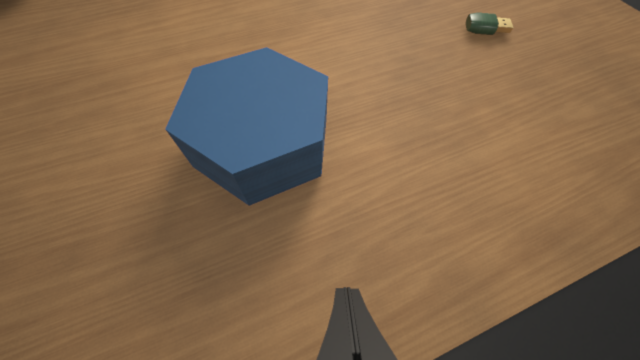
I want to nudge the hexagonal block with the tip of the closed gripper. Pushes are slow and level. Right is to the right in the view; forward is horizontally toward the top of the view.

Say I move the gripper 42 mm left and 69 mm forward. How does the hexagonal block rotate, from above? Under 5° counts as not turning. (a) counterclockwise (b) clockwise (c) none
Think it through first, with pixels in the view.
The push goes from [345, 304] to [250, 146].
In the view, it goes mostly up.
The center of mass is at [258, 123]. Projected to the push's height, it's at [255, 112].
The push's line passes left of the center of mass.
Pushing up, left of the center of mass, turns it clockwise.
Answer: b
